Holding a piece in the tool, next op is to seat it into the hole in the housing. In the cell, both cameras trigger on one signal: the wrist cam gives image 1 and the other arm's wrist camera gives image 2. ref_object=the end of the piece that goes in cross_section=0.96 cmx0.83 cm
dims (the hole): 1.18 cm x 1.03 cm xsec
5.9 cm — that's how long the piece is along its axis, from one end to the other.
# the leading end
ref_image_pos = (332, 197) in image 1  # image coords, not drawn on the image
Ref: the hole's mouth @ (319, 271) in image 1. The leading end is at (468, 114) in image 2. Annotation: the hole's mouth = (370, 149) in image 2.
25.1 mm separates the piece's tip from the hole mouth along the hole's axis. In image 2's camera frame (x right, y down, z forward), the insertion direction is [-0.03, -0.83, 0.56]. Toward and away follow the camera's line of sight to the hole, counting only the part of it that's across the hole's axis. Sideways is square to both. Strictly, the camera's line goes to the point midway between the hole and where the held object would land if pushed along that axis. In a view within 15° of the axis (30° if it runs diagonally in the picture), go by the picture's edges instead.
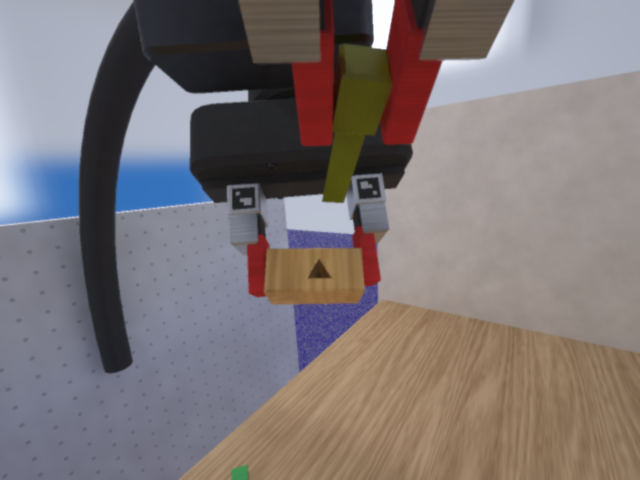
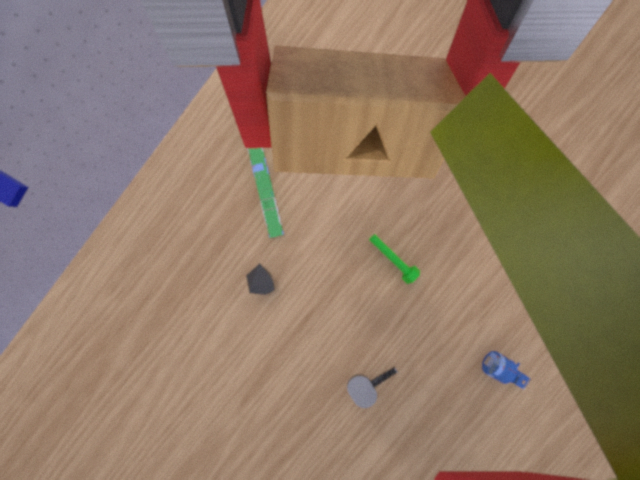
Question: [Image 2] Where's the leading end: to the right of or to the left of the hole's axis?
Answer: right
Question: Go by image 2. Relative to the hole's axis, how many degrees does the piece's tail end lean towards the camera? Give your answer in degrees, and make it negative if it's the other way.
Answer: -2
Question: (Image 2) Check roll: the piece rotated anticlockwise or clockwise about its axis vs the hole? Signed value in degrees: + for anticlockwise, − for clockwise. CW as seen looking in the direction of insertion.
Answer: 0
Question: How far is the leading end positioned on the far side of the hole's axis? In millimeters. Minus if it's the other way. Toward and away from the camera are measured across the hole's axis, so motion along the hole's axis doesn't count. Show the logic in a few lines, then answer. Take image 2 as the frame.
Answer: Image 2: leading end at (468, 114), hole at (370, 149)
Image 1: leading end at (332, 197), hole at (319, 271)
Let g be the gap along the axis, d the offset away from image 2's camera, and s the offset to the right in image 2
s ≈ 18.0 mm
In image 2 it looks -1.5 mm out along the axis: 0.62 g + 0.77 d - 0.14 s = -1.5
In image 1 it looks 32.3 mm out along the axis: 0.34 g - 0.79 d + 0.5 s = 32.3
Solving: g = 24.9 mm, d = -18.8 mm
Answer: -18.8
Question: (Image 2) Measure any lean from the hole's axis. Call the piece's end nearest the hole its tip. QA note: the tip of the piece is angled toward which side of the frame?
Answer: Left
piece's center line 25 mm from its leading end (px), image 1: (342, 156)
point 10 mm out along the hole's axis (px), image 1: (319, 263)
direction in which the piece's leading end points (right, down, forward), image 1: [-0.12, 0.42, 0.90]
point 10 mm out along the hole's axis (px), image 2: (375, 175)
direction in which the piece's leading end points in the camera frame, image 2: [-0.12, -0.82, 0.56]
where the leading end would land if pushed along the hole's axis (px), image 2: (428, 40)
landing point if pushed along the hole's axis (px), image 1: (330, 225)
